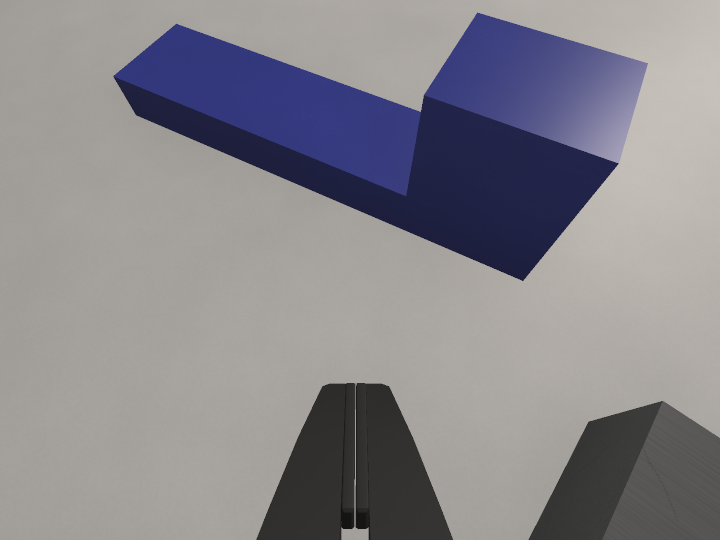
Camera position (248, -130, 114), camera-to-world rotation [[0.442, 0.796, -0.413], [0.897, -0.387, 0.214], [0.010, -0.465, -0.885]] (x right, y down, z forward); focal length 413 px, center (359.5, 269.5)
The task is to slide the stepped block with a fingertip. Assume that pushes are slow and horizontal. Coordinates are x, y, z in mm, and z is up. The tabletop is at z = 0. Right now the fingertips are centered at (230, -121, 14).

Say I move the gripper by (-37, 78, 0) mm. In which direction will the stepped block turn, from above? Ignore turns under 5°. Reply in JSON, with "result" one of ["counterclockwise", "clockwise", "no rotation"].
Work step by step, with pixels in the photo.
The push goes from (355, 390) to (527, 171).
In the photo, it goes mostly up.
The center of mass is at (385, 138). Projected to the push's height, it's at (384, 147).
The push's line passes right of the center of mass.
Pushing up, right of the center of mass, turns it counterclockwise.
Answer: {"result": "counterclockwise"}
